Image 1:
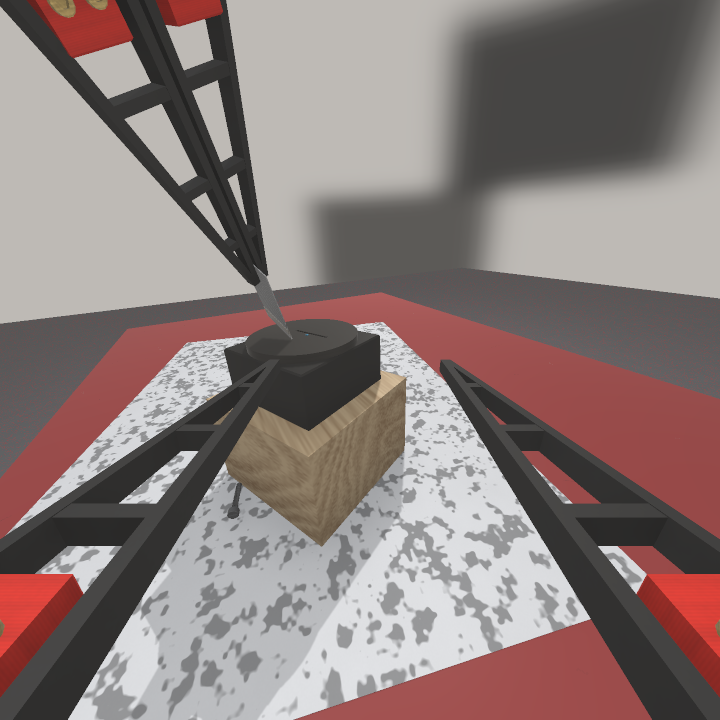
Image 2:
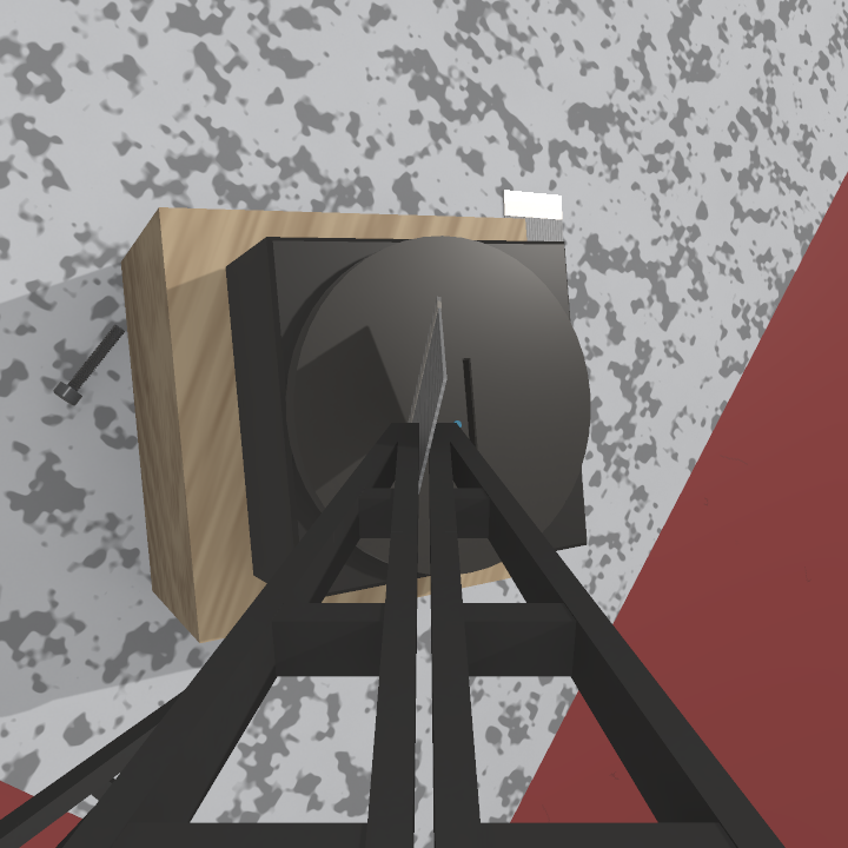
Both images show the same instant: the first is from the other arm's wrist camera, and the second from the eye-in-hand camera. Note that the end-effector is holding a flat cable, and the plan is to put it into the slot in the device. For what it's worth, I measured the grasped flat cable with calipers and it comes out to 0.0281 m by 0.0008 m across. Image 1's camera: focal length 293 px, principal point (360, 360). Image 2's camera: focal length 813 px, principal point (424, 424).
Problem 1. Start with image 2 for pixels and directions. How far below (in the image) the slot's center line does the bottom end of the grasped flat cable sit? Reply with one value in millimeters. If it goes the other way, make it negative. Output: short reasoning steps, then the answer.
Leading end at (423, 361), slot at (471, 423)
Gap along the axis ≈ 6.6 mm
Pushed straight in, it lands at (410, 363)
Its miss has a component of 64.5 px up in the image
Scale that way ≈ 4.54 px/mm
Offset = 64.5 / 4.54 = 14.2 mm
=> -14.2
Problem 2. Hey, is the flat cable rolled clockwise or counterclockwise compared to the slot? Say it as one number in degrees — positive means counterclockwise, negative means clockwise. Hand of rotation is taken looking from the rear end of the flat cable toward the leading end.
-12
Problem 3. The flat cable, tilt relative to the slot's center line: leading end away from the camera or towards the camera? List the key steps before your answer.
Leading end at (423, 361)
50 mm back along its center line: (423, 457)
If it were straight, that would be at (572, 337)
The difference has a component of 126.2 px towards the camera
At about 5.53 px/mm, that's 126.2 / 5.53 = 22.8 mm
Its rear end leans asin(22.8 / 50) = 27° that way, so its leading end points away from the camera
=> Away
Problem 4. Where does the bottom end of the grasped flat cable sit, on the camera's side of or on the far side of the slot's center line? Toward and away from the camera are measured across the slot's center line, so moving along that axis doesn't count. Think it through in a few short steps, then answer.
Image 2: leading end at (423, 361), slot at (471, 423)
Image 1: leading end at (279, 326), slot at (311, 333)
Let g be the gap along the axis, d the offset away from image 2's camera, and s the offset downward in image 2
s ≈ -14.2 mm
In image 2 it looks -9.8 mm out along the axis: 0.51 g + 0.86 d + 0.07 s = -9.8
In image 1 it looks 6.5 mm out along the axis: 0.95 g + 0.21 d - 0.23 s = 6.5
Solving: g = 6.5 mm, d = -14.1 mm
=> Camera's side
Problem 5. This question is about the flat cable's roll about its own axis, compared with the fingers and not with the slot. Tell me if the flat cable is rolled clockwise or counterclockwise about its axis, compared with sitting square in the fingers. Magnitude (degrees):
Clockwise, 12°
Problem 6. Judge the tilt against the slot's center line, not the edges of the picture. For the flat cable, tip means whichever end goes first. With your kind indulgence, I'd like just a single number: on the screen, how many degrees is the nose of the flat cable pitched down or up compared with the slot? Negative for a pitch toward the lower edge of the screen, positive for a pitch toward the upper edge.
+19°
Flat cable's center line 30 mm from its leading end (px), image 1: (265, 295)
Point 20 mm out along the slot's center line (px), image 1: (307, 304)
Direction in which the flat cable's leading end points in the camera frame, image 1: [0.05, 0.52, 0.85]
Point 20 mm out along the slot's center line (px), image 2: (521, 422)
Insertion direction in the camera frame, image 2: [-0.46, 0.01, 0.89]
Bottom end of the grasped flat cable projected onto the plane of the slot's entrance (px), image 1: (281, 336)
